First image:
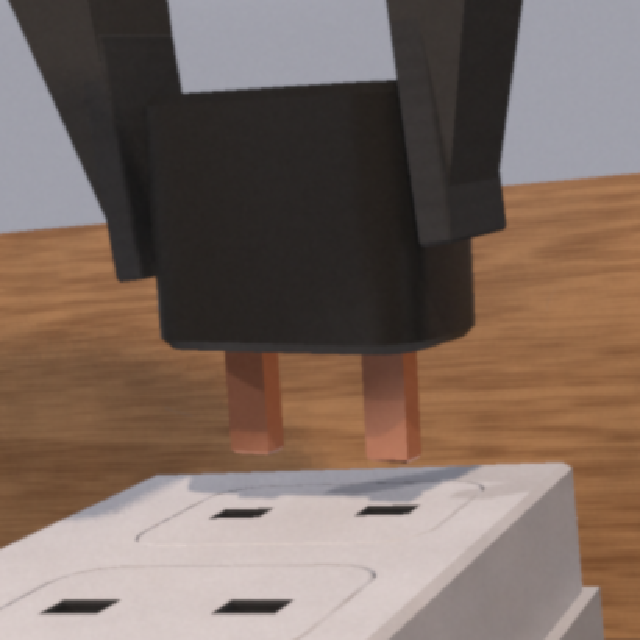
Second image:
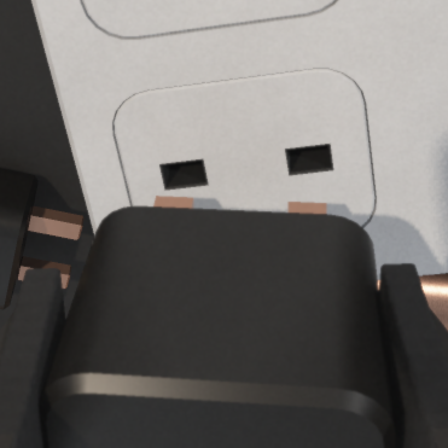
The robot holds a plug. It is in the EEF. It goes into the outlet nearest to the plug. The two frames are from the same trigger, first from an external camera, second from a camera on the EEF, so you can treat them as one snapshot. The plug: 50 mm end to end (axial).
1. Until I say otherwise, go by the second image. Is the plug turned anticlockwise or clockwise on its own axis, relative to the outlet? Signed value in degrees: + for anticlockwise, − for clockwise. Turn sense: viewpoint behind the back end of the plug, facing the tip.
-8.6

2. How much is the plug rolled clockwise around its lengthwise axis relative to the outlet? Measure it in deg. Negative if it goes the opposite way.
8.6

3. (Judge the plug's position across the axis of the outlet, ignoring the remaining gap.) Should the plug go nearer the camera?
Yes

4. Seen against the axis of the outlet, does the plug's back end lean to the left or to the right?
left

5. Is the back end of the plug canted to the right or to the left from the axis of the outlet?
left

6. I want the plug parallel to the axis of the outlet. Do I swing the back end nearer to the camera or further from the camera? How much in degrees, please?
0.7° nearer
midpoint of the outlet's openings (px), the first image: (313, 511)
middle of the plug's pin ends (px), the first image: (324, 455)
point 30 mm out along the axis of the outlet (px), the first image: (287, 295)
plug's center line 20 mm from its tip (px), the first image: (315, 312)
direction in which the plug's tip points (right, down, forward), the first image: [0.05, 0.98, 0.21]
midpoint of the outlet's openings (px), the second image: (246, 167)
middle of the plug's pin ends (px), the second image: (240, 207)
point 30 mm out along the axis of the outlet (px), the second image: (245, 285)
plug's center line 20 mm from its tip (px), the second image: (231, 290)
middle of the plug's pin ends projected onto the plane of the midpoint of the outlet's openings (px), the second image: (241, 182)
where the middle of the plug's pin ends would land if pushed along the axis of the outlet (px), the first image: (330, 506)
